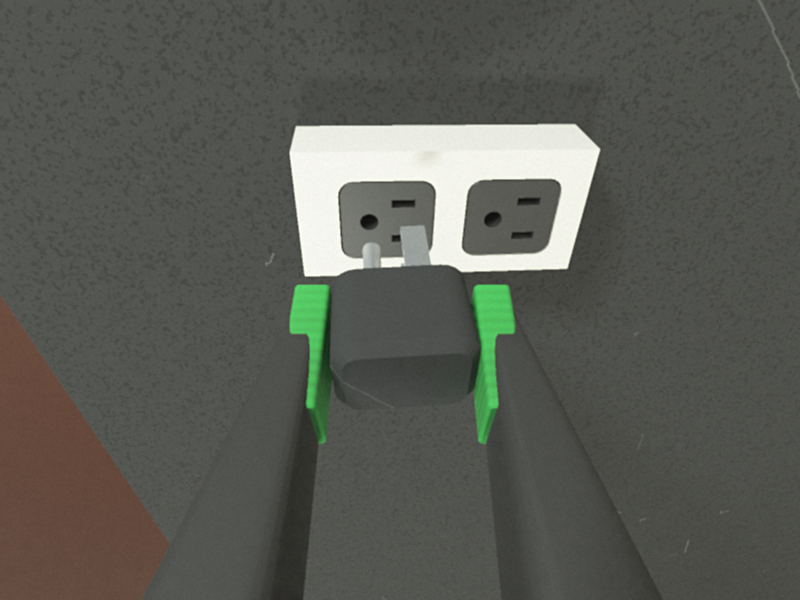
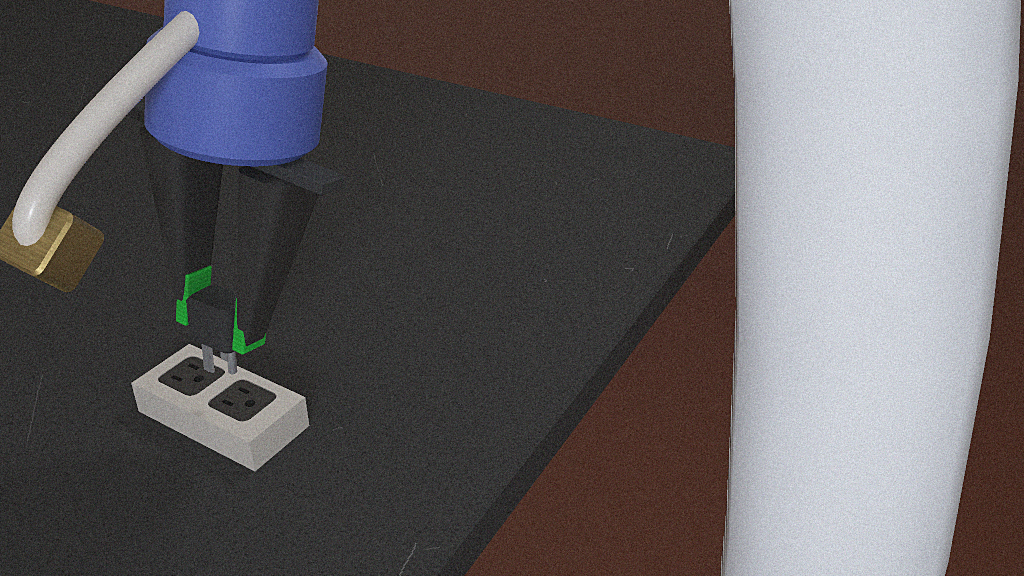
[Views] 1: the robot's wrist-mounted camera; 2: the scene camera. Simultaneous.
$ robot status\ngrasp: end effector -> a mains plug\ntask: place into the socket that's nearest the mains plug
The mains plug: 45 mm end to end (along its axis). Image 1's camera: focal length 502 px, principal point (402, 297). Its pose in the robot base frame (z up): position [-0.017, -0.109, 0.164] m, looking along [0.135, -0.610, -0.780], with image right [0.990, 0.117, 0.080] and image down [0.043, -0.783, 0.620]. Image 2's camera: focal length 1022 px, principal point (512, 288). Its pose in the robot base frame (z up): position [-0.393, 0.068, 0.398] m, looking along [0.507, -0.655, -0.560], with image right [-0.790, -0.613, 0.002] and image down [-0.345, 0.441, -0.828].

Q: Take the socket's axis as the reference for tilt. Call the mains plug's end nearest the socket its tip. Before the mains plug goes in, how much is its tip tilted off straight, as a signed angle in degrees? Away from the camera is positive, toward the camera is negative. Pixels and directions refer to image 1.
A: -6°
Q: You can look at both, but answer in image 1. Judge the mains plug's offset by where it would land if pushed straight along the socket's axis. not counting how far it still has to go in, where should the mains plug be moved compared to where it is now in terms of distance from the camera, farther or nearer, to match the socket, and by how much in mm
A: farther, 7.8 mm
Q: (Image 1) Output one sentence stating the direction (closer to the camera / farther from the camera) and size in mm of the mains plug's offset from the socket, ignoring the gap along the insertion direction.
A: The mains plug is 7.8 mm closer to the camera.
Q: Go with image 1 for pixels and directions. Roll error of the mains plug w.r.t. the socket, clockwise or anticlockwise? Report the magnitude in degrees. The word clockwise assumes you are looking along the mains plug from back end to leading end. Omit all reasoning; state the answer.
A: 2 degrees anticlockwise
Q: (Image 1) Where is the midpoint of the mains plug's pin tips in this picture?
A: (393, 247)
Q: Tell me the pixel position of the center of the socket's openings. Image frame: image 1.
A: (387, 221)
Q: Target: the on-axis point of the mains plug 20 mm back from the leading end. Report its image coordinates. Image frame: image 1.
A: (398, 299)
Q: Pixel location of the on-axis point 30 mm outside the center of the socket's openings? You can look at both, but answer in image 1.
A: (393, 275)
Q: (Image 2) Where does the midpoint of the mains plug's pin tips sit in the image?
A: (224, 369)
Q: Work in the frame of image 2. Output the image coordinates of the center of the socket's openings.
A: (242, 399)
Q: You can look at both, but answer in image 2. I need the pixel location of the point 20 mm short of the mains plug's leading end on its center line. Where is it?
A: (222, 337)
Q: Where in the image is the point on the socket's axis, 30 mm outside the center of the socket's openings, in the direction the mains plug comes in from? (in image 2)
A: (234, 357)
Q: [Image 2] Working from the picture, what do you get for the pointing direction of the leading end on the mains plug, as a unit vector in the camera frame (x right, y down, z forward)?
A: [-0.06, 0.88, 0.48]
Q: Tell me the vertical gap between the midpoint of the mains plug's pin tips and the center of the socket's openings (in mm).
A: 27.5
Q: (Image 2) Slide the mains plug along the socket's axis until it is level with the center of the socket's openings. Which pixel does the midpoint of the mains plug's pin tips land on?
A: (232, 407)
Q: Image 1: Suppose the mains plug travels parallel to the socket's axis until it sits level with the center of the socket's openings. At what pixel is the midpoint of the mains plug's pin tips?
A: (387, 199)
